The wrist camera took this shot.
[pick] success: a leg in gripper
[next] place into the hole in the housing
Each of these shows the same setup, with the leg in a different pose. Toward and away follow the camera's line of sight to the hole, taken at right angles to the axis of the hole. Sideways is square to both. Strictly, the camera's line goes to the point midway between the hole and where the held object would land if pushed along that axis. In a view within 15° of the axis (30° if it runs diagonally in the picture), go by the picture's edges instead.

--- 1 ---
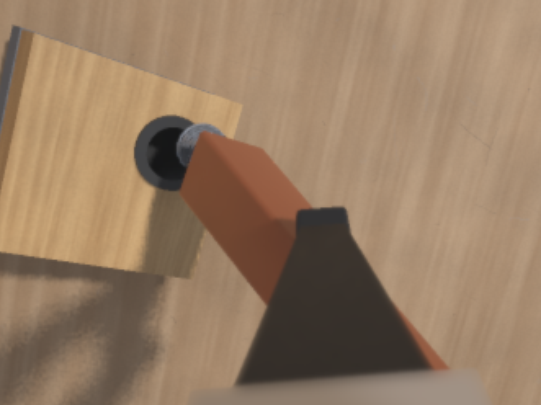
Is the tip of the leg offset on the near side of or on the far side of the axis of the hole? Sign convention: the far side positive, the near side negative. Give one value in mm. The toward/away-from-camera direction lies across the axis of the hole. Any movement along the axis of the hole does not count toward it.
+6
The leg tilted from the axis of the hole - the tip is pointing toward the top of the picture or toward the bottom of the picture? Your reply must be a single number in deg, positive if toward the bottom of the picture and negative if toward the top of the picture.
-9.7
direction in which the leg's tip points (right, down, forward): [-0.44, -0.50, 0.74]

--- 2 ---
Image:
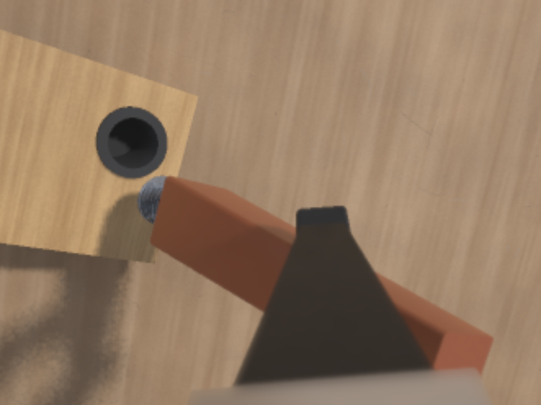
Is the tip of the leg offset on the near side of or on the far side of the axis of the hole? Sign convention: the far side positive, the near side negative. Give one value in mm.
+9
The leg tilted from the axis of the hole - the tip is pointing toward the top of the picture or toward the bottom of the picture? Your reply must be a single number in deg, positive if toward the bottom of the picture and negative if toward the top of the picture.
+0.9
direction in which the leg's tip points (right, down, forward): [-0.59, -0.31, 0.74]

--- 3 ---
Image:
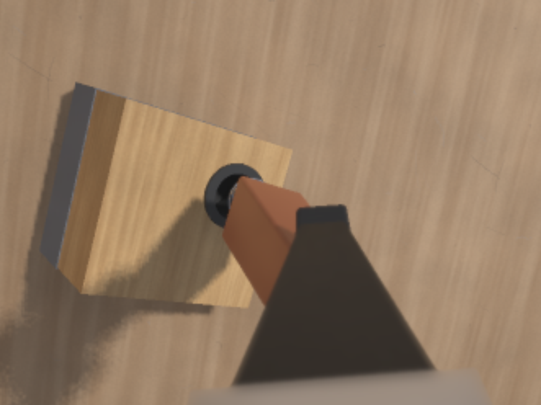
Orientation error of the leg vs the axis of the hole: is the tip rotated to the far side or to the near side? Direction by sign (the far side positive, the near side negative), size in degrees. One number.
+19.9
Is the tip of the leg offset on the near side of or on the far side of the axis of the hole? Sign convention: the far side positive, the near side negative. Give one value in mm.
+1
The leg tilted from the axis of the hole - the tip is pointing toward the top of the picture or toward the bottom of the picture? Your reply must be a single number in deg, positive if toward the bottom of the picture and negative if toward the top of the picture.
-8.2
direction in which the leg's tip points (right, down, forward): [-0.28, -0.34, 0.90]

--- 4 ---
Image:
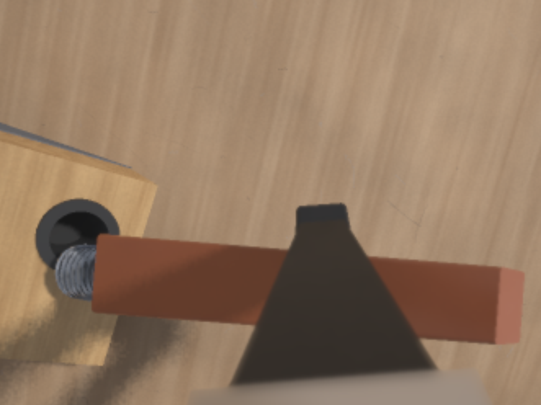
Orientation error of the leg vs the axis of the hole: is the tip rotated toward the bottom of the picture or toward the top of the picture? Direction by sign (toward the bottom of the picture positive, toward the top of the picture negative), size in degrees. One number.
+10.3
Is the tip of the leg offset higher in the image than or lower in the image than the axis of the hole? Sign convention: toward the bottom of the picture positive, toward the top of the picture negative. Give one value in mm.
+8
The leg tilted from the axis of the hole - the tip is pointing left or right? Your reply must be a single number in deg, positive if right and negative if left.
-21.6
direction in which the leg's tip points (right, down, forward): [-0.83, -0.05, 0.56]
